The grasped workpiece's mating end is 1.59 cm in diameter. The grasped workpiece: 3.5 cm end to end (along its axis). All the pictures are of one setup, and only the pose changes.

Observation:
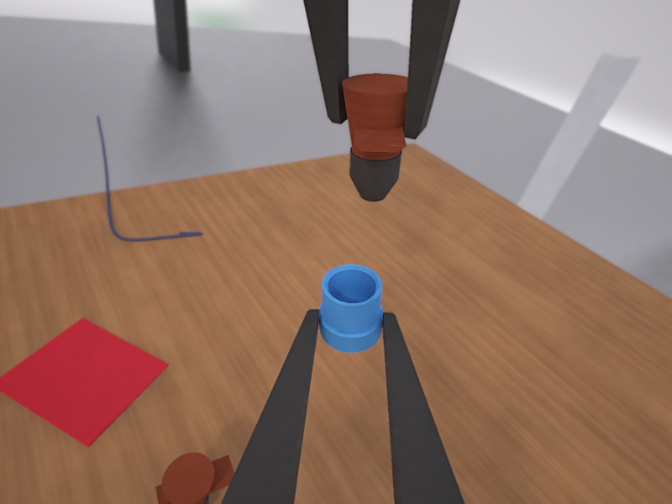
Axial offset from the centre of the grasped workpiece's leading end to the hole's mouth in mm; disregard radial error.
29 mm

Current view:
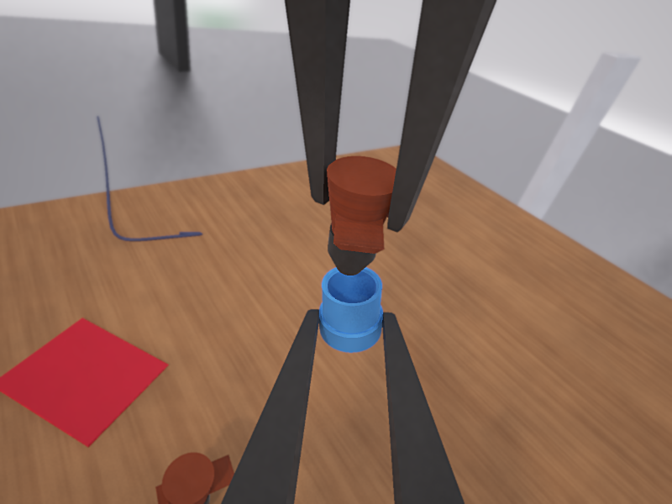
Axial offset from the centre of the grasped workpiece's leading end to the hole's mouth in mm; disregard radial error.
10 mm

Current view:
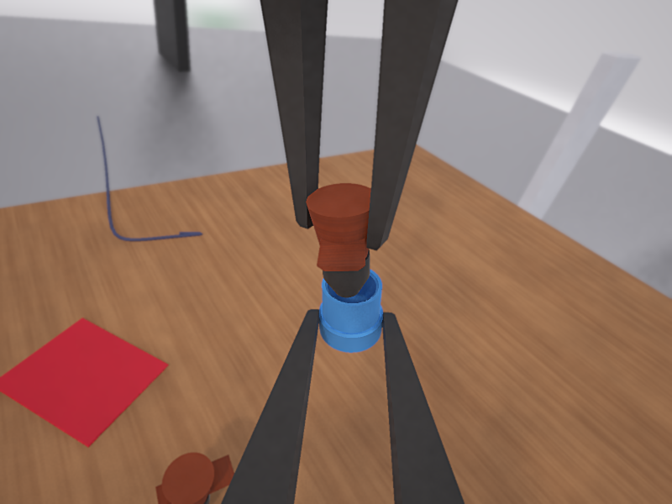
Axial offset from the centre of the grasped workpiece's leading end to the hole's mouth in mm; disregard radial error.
1 mm

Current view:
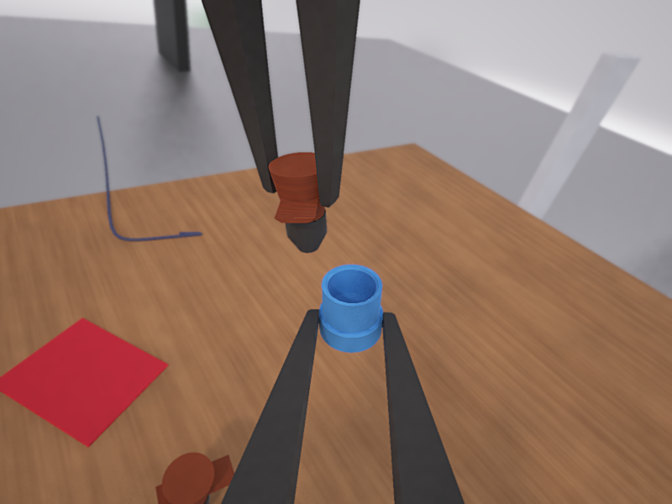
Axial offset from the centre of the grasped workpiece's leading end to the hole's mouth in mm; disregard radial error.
0 mm

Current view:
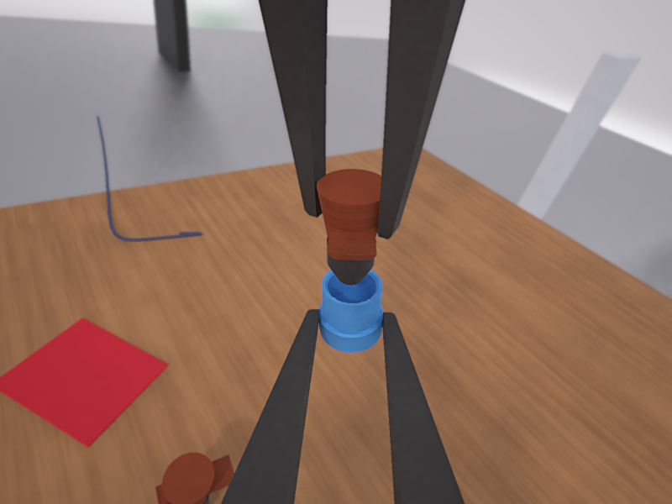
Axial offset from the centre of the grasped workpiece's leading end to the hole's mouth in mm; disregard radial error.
5 mm

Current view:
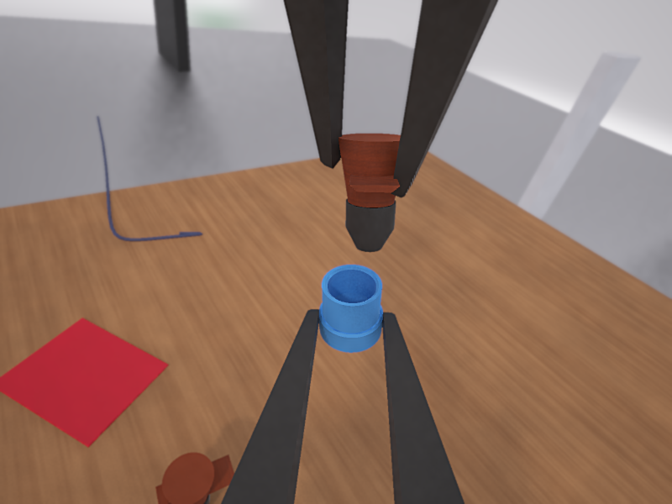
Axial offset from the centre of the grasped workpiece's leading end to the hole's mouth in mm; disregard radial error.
16 mm
